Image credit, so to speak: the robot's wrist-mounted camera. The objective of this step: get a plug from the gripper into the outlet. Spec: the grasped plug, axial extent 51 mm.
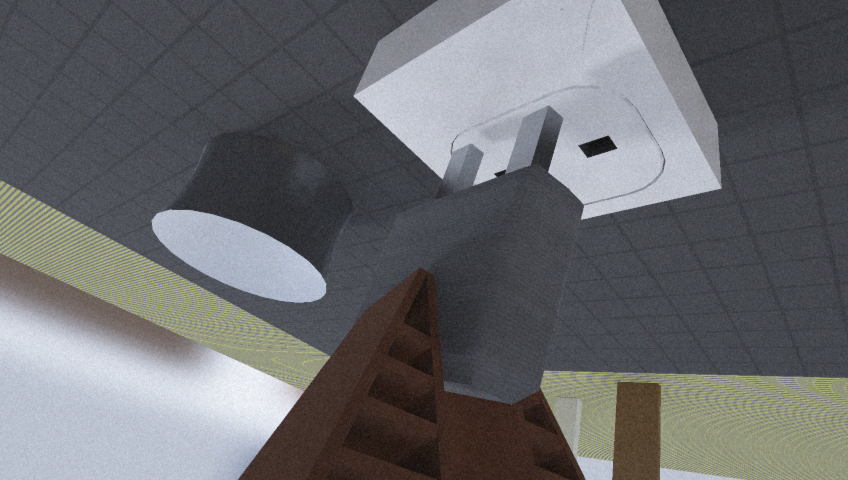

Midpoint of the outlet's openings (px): (550, 162)
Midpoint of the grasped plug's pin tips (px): (502, 134)
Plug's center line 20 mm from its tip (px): (474, 219)
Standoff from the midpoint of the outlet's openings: 5.8 mm
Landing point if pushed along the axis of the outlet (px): (507, 114)
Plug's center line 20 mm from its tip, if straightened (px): (484, 215)
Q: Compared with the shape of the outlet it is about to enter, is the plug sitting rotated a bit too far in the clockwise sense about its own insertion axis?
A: No
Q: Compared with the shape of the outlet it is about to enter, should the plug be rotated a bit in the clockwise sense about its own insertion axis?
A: Yes
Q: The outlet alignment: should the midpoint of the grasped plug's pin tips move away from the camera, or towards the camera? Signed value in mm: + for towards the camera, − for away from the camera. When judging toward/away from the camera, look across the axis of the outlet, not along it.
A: -12.5
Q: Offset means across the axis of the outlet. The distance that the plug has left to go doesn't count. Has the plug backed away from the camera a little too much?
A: No
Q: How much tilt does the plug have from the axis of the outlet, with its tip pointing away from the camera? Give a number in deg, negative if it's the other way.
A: -7
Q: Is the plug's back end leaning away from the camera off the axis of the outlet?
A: Yes
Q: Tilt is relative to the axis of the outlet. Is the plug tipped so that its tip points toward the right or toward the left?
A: Its tip points toward the right.
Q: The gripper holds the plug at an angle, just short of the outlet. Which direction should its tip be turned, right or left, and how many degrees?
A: Left, 5 degrees
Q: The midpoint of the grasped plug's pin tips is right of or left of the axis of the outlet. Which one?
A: Left
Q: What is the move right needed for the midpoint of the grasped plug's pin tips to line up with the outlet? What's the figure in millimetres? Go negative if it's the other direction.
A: 11.0
